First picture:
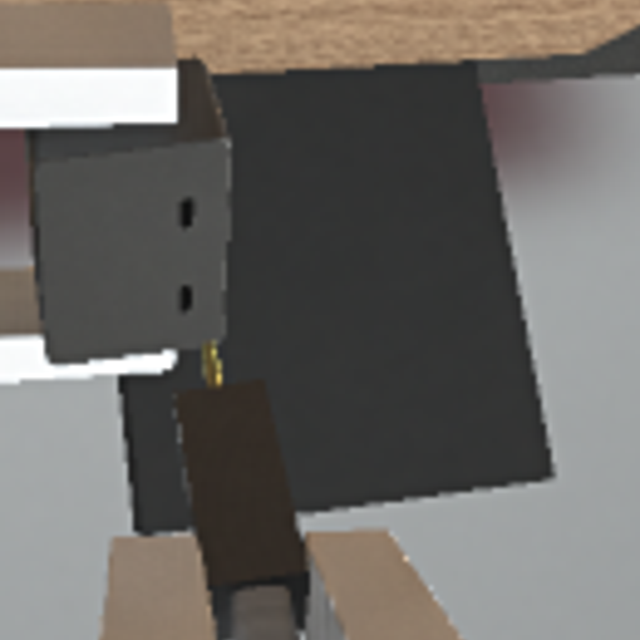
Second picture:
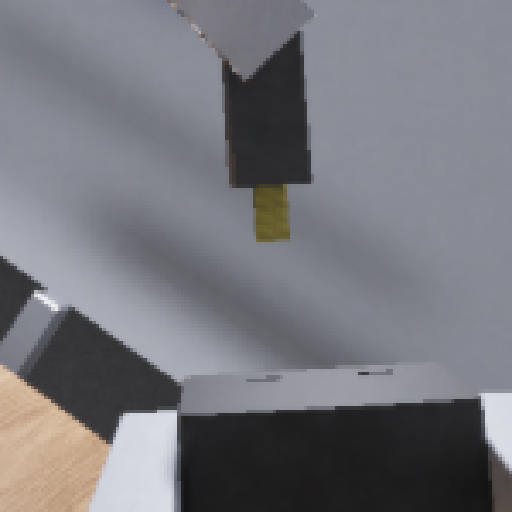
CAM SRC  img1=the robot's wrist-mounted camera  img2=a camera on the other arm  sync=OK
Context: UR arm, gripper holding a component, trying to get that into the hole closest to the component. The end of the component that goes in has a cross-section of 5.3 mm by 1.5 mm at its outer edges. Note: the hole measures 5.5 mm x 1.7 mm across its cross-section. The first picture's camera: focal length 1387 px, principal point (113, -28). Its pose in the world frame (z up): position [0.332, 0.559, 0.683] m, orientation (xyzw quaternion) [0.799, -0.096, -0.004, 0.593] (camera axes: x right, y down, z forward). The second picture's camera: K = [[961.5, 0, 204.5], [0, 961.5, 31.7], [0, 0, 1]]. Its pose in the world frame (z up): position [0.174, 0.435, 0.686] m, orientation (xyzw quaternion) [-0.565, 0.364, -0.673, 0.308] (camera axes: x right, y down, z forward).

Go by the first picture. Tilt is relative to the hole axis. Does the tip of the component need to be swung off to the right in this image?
No.
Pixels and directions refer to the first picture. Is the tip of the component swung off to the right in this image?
Yes.
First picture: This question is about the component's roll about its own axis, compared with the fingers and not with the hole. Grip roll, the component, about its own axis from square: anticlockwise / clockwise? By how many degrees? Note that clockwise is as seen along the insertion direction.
Hard to tell from this view: somewhere between 2 degrees clockwise and 27 degrees anticlockwise. I'd look again from closer, or from another side.
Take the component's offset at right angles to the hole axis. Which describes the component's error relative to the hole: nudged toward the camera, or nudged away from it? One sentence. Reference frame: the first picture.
It's nudged away from the camera.
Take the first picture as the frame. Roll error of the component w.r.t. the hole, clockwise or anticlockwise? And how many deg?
Unclear from this view: somewhere between 1 degree anticlockwise and 29 degrees anticlockwise. A closer look or another angle would help.
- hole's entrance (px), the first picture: (186, 213)
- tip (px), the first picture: (208, 355)
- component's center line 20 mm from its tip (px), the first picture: (238, 506)
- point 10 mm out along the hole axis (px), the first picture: (202, 272)
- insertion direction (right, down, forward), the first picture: [-0.15, -0.59, 0.79]
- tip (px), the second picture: (272, 241)
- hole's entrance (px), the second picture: (263, 379)
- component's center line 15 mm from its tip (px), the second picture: (266, 142)
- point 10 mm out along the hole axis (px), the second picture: (259, 311)
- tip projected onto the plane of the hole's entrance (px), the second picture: (282, 380)
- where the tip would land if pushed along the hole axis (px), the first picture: (177, 228)
